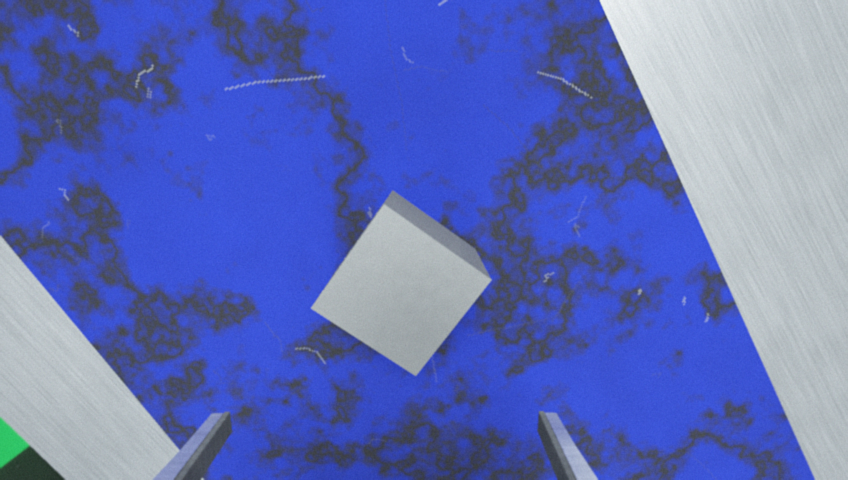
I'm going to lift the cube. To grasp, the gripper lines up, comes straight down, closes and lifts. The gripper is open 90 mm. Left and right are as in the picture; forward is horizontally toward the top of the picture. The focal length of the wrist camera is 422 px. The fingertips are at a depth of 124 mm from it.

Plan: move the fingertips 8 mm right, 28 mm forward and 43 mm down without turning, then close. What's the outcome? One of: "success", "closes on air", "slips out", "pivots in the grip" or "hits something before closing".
success

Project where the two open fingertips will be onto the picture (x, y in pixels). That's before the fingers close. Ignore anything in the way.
[293, 283] and [530, 283]

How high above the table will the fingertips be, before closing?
21 mm
